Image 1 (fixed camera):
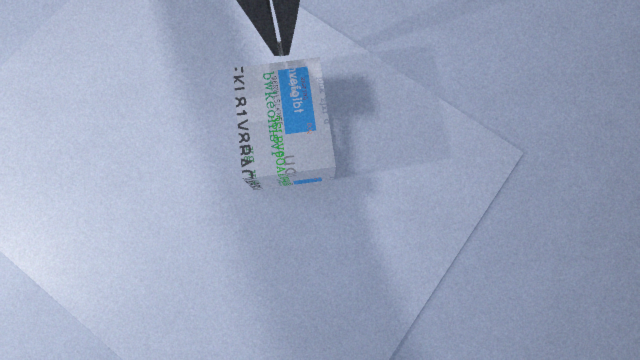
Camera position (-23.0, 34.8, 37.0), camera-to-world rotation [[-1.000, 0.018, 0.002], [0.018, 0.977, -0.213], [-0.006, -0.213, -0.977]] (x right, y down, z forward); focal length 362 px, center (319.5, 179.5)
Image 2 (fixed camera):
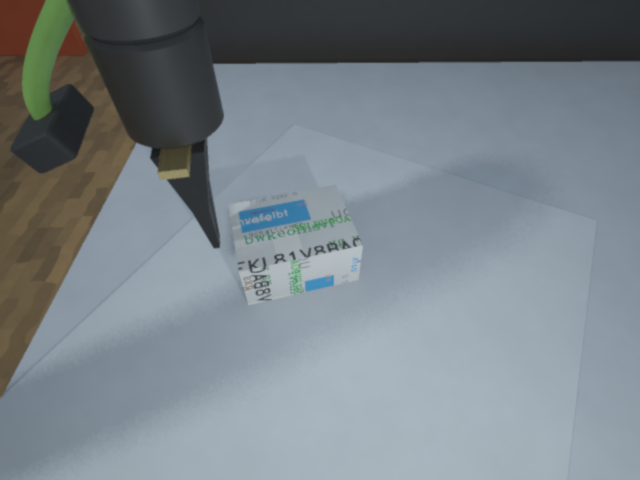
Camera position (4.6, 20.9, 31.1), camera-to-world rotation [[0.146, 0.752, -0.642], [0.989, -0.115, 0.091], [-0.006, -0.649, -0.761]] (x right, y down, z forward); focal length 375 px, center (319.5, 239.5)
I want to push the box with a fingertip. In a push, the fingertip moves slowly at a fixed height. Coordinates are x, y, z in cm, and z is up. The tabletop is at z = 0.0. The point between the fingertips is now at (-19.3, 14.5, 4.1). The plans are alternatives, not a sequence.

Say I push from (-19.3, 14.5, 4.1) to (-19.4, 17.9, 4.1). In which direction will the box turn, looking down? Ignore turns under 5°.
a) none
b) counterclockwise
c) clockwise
a

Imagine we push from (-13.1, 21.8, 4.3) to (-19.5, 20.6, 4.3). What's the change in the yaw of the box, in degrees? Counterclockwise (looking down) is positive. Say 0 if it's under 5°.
-17

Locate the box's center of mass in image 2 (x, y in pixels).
(293, 242)
